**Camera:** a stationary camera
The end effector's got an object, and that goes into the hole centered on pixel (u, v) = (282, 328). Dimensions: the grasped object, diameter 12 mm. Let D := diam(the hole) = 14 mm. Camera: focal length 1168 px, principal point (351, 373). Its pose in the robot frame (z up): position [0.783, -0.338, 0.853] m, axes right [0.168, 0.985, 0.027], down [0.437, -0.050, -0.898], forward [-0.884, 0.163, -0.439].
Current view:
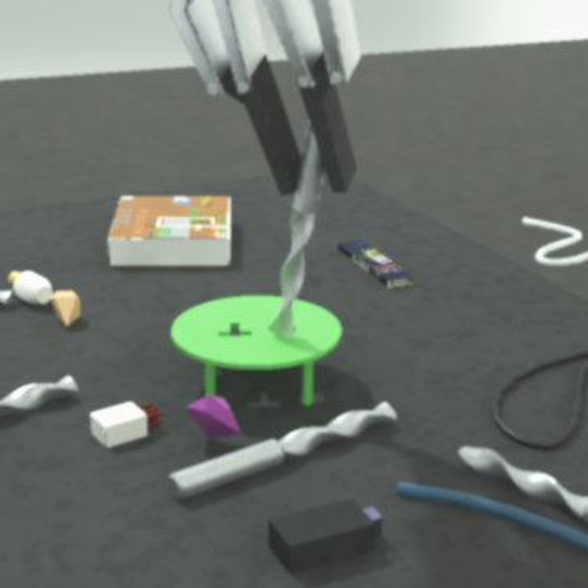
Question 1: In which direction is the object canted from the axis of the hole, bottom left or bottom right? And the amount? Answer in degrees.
9 deg left
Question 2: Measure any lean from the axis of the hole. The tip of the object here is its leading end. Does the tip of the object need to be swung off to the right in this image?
Yes.
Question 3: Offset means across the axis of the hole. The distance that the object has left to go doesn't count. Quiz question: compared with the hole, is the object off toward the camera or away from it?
Toward it
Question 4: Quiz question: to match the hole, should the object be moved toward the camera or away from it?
Away from it
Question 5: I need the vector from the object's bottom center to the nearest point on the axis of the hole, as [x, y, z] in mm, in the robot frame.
[-9.3, 1.8, 0.0]
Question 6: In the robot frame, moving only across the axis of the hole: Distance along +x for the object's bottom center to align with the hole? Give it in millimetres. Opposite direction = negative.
-9.3
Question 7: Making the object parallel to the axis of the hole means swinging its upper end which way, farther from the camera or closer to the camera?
Farther
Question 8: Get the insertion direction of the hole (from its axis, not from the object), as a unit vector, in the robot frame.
[0.00, 0.00, -1.00]
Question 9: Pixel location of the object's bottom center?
(281, 333)
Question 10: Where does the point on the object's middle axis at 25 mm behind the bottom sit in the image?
(289, 289)
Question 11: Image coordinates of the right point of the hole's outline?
(296, 328)
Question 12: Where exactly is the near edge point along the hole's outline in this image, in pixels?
(282, 333)
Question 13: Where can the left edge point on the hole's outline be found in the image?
(269, 328)
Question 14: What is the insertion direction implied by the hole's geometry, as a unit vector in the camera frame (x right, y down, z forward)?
[-0.03, 0.90, 0.44]
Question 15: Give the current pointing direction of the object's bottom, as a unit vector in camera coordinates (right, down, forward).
[-0.19, 0.86, 0.47]
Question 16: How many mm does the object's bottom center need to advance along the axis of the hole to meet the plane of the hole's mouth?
1.4 mm
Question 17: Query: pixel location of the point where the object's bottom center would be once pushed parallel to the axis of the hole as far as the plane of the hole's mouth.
(281, 335)
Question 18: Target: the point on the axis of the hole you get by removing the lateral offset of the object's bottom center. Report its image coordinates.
(282, 325)
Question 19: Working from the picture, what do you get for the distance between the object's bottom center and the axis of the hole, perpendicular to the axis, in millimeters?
9.5
